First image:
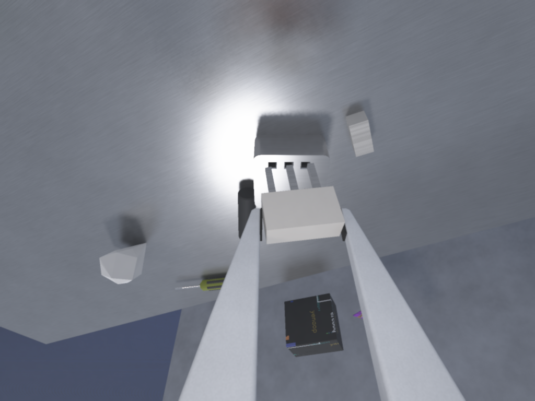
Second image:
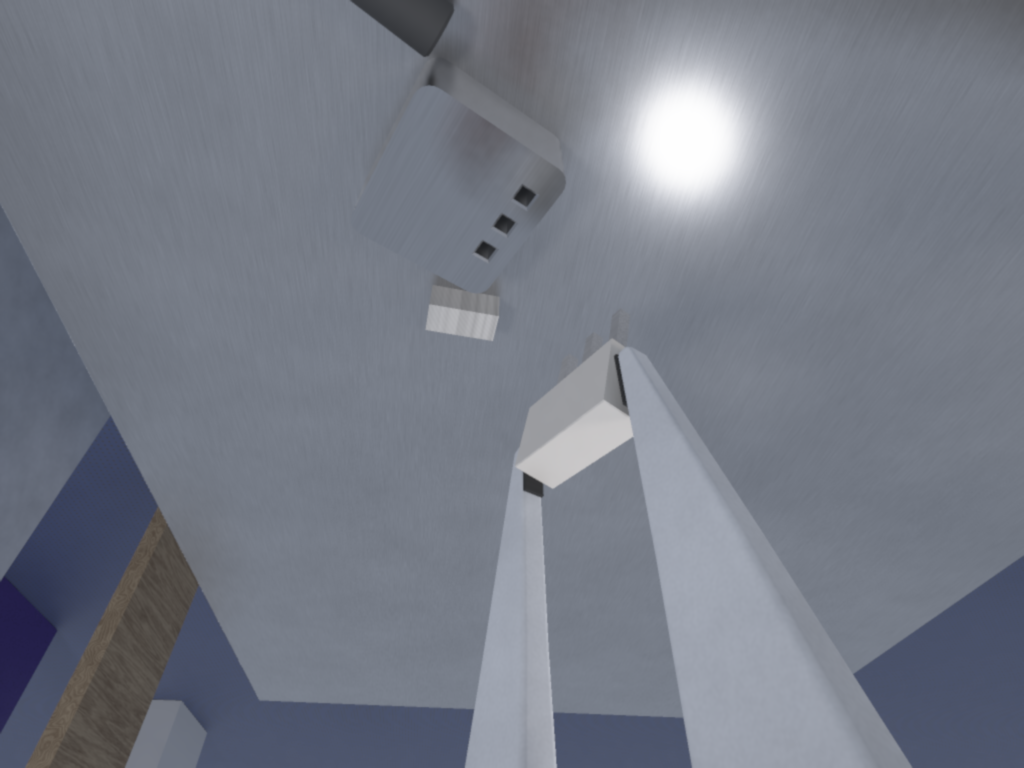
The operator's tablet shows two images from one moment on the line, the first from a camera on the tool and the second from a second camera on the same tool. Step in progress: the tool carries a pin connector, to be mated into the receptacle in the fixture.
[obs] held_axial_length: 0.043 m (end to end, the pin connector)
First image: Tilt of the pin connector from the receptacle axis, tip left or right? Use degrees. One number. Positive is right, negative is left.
-6
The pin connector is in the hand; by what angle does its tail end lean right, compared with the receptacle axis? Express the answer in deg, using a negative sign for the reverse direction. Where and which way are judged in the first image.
6
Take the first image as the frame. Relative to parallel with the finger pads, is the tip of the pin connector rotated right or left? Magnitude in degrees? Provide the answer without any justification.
Left, 7°
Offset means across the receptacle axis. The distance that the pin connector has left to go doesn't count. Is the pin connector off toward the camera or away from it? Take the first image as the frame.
toward
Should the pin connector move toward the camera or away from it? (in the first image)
away
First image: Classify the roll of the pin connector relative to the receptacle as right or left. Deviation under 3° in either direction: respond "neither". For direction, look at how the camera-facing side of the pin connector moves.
neither
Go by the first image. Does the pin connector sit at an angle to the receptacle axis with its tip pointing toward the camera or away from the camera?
Toward
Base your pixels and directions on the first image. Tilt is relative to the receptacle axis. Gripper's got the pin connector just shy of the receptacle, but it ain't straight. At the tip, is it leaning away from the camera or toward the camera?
Toward
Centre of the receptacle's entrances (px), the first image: (288, 165)
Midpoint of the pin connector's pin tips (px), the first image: (289, 167)
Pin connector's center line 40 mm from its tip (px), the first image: (303, 228)
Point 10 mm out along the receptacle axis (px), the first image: (289, 174)
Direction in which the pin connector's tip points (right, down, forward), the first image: [-0.13, -0.80, 0.59]
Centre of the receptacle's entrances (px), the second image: (504, 225)
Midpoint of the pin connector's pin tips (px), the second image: (594, 338)
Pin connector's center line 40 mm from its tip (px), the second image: (577, 439)
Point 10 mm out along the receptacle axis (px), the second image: (504, 241)
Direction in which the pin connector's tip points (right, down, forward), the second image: [0.21, -0.70, 0.69]
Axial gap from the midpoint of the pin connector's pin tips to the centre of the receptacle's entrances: 0.0414 m
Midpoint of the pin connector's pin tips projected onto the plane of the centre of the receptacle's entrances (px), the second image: (582, 262)
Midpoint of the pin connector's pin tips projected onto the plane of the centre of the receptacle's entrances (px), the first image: (286, 128)
